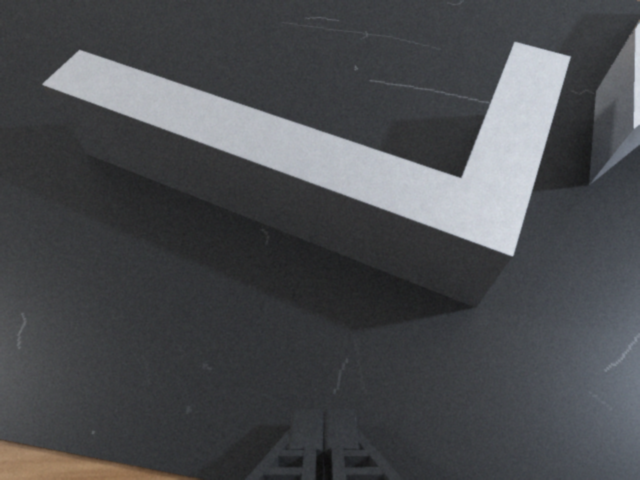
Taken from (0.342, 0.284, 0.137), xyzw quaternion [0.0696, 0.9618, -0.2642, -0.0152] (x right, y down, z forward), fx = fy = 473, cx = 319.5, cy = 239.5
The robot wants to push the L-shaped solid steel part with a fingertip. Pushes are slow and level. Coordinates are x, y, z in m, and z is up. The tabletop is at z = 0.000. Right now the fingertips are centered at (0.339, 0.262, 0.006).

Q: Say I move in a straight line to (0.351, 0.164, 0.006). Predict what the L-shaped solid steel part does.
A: It slides, and turns clockwise by about 20° (seen from above).
